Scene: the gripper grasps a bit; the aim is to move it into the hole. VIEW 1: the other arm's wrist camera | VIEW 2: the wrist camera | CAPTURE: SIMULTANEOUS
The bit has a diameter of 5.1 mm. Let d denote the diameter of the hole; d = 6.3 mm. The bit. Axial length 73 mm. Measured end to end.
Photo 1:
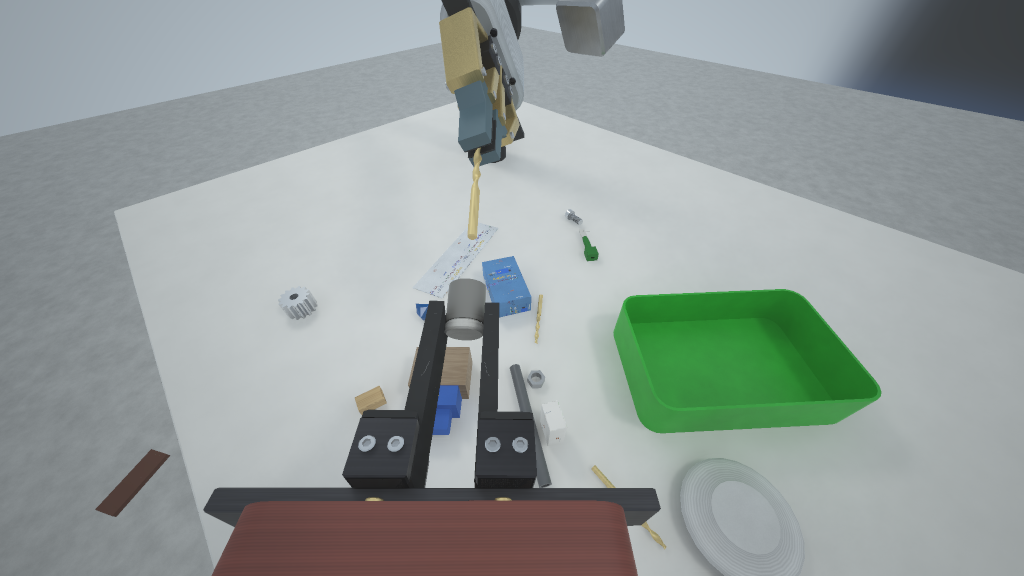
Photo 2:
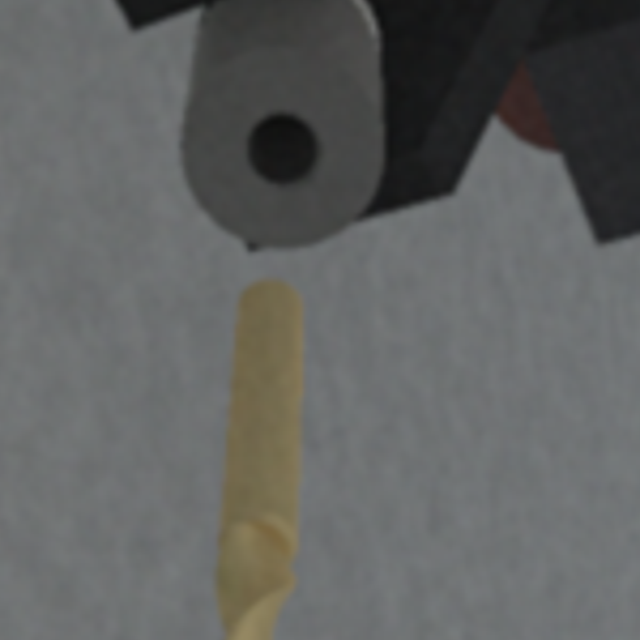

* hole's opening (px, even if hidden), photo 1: (467, 287)
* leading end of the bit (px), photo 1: (472, 237)
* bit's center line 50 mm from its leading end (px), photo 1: (477, 167)
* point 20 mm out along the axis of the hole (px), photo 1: (470, 252)
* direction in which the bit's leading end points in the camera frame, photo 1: [-0.01, 0.89, -0.45]
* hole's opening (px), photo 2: (282, 152)
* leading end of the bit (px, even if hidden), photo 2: (270, 307)
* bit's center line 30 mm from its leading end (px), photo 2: (259, 525)
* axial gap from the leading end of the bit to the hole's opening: 29.4 mm
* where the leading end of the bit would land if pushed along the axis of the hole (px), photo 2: (278, 149)
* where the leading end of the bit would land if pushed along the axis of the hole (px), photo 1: (468, 287)
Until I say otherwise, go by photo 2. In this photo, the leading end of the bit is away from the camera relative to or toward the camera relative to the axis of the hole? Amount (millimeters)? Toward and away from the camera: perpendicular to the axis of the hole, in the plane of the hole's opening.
toward, 0.2 mm
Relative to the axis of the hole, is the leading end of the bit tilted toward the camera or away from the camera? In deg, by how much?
0.0°
